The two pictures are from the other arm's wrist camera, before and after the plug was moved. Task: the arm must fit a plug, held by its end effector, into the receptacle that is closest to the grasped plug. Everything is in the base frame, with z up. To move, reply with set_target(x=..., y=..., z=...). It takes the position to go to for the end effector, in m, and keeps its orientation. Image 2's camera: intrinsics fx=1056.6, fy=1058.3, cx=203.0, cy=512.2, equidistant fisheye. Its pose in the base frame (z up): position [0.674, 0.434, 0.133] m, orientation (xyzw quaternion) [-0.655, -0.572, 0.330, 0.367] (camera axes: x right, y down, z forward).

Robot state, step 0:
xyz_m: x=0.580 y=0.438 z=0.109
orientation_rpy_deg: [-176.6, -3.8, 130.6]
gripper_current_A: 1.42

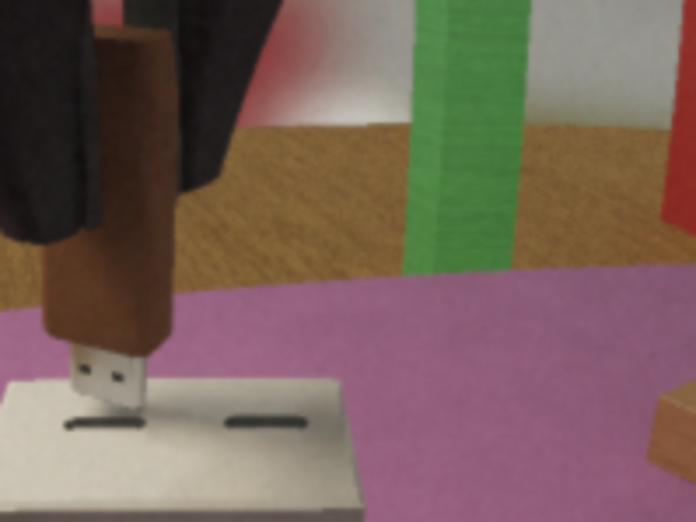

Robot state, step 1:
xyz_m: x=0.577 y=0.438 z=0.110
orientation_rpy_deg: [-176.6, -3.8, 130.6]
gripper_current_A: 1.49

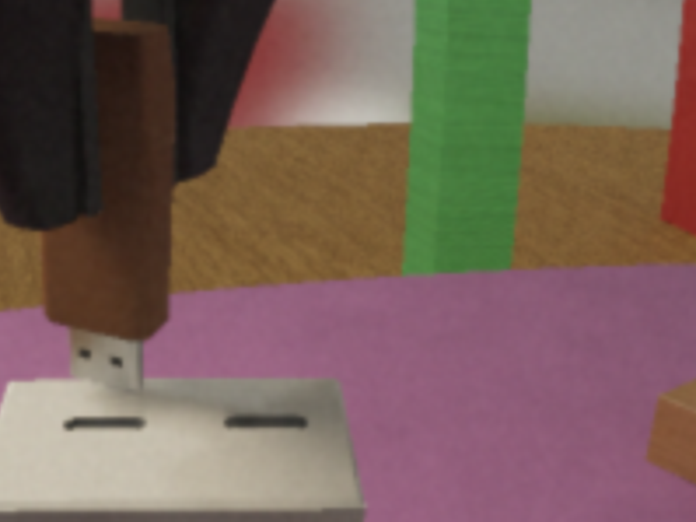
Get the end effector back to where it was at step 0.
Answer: set_target(x=0.580, y=0.438, z=0.109)
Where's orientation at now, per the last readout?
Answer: [-176.6, -3.8, 130.6]
